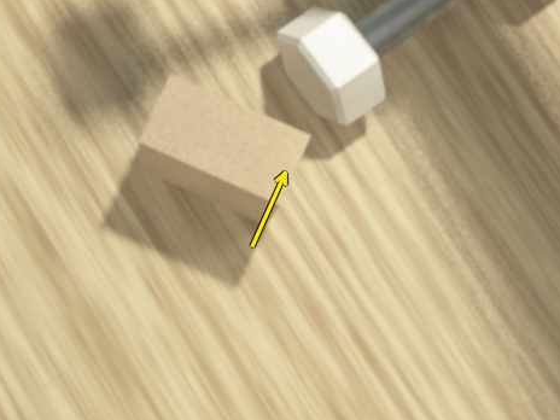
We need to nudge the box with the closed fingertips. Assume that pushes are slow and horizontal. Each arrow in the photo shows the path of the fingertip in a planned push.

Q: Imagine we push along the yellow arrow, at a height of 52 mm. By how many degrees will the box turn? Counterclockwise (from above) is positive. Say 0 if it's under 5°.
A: 32
